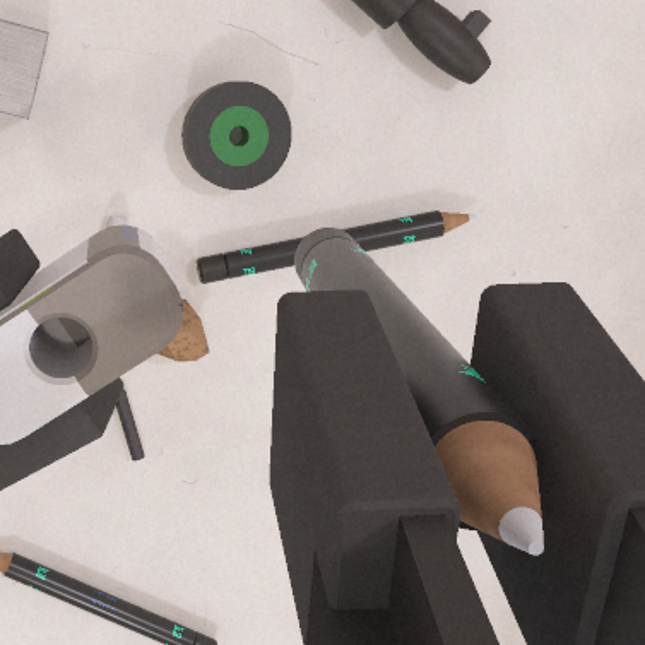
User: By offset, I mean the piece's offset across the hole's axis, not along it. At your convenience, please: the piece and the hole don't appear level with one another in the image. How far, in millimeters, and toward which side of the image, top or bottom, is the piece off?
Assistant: Toward the top, 19.2 mm

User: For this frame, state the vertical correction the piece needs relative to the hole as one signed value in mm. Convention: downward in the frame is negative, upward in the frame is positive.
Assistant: -19.2 mm

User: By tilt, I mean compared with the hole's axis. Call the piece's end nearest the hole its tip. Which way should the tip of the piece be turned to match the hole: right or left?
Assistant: Left

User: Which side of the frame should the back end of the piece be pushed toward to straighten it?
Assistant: Right

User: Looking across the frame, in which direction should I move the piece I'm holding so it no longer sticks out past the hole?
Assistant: To the left.
